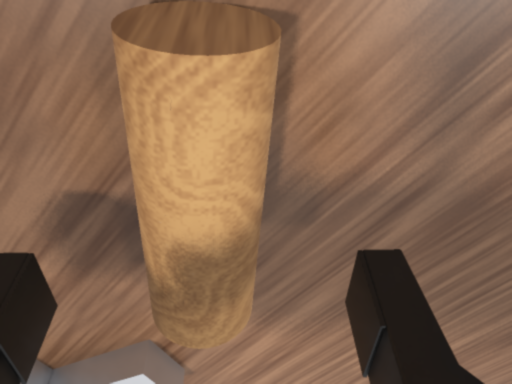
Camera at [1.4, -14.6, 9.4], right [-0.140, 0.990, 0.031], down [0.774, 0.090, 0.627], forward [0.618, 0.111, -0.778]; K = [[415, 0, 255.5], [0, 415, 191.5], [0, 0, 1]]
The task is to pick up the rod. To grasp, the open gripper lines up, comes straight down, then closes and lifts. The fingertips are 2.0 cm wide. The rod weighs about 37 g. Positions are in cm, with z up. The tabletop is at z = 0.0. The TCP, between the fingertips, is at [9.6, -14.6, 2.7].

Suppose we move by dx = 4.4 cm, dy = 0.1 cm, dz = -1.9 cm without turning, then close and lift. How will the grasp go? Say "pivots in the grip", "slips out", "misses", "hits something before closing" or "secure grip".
misses
